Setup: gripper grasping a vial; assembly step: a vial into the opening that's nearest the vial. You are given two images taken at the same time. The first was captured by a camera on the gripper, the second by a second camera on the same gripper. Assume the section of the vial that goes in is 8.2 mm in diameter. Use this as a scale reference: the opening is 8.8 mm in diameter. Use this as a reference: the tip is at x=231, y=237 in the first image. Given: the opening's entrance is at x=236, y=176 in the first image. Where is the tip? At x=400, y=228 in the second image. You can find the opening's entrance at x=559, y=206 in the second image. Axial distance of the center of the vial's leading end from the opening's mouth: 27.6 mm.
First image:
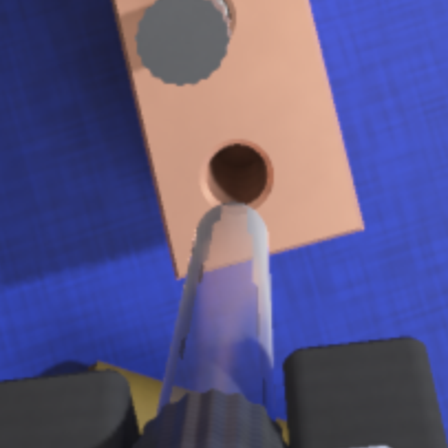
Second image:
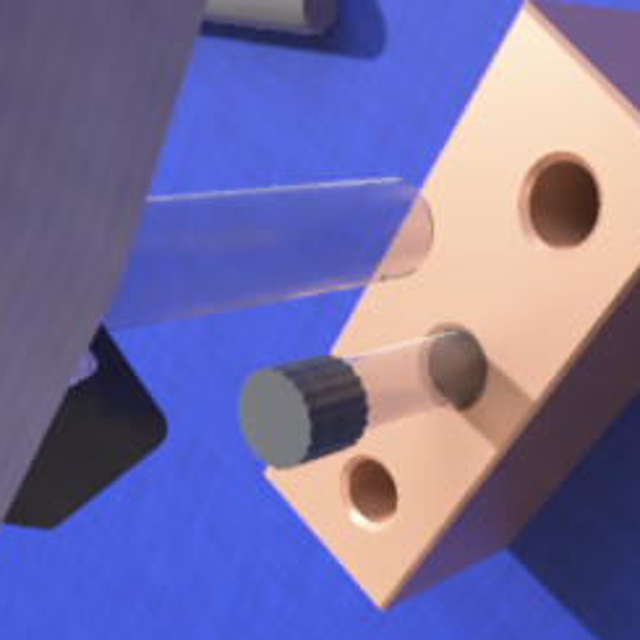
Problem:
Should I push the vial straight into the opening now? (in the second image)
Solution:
Yes. It's lined up and straight, so guide it straight in.
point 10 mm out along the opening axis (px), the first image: x=235, y=195
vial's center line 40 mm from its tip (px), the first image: x=215, y=419
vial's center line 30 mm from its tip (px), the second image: x=139, y=263
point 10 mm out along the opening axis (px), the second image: x=508, y=213
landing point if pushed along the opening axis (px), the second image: x=560, y=206
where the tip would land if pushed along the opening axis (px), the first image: x=236, y=177
